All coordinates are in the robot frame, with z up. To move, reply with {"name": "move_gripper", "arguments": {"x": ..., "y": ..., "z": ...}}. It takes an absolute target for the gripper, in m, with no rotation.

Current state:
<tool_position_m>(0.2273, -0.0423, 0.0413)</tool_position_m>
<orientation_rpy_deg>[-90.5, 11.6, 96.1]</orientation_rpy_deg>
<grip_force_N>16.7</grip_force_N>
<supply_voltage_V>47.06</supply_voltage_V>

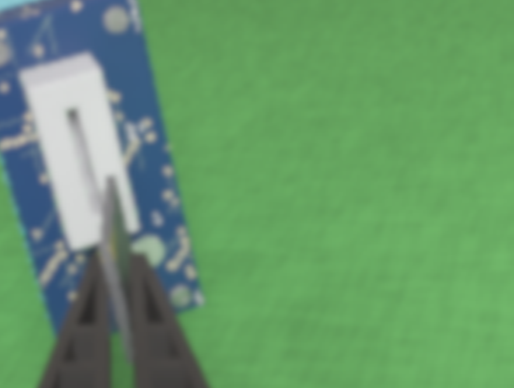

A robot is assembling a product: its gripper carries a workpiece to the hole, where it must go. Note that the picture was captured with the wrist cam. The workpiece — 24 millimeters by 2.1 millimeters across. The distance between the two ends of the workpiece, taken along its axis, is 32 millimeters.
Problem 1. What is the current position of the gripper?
(0.2273, -0.0423, 0.0413)
